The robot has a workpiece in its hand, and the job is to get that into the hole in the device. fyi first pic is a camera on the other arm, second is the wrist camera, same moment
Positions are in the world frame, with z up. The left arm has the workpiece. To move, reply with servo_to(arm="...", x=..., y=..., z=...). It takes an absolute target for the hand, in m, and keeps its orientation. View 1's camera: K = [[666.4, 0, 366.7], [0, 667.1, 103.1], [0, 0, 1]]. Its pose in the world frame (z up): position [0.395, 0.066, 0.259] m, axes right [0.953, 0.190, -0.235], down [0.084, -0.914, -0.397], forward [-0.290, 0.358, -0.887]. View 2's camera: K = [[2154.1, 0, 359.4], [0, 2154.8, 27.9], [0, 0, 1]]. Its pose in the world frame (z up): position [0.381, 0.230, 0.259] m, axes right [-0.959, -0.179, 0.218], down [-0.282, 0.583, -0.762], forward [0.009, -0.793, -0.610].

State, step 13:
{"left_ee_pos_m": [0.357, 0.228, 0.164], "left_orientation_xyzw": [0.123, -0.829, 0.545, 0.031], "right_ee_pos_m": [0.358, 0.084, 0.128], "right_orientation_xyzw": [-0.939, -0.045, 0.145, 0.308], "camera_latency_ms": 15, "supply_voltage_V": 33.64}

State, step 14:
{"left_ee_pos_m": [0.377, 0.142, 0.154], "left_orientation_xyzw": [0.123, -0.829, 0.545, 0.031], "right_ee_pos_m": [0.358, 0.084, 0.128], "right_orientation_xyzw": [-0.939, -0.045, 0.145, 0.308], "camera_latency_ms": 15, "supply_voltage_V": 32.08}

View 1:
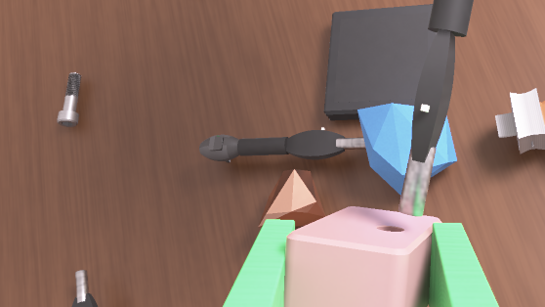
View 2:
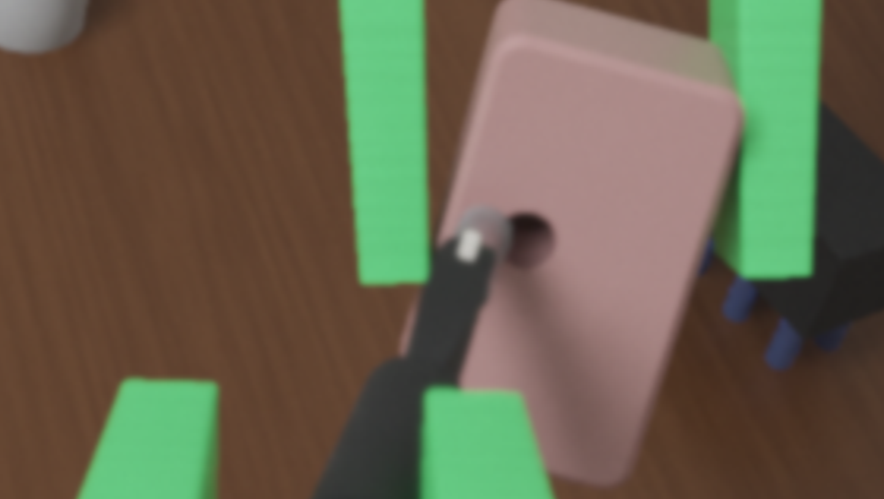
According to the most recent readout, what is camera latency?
15 ms
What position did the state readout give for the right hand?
[0.358, 0.084, 0.128]
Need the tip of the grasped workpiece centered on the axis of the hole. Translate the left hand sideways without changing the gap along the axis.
servo_to(arm="left", x=0.373, y=0.142, z=0.153)
